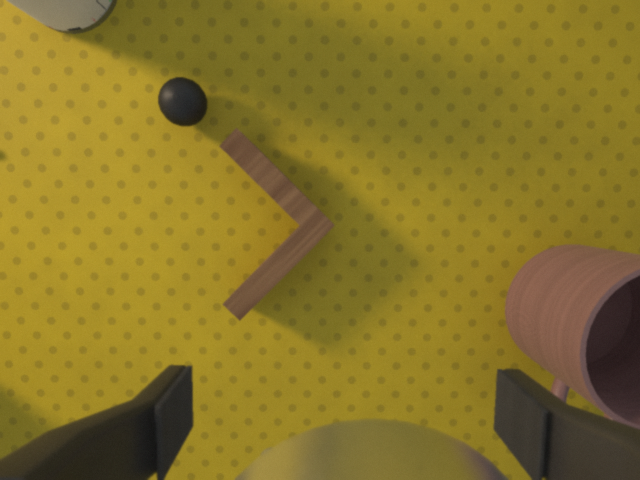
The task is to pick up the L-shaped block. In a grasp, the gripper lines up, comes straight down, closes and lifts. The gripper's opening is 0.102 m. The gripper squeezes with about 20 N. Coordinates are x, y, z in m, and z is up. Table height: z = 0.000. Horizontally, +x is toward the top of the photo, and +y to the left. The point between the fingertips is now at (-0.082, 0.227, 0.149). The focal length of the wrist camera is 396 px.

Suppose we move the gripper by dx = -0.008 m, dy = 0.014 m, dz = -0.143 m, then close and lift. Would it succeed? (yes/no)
no

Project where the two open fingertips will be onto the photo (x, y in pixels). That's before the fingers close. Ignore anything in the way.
(237, 307) and (383, 308)
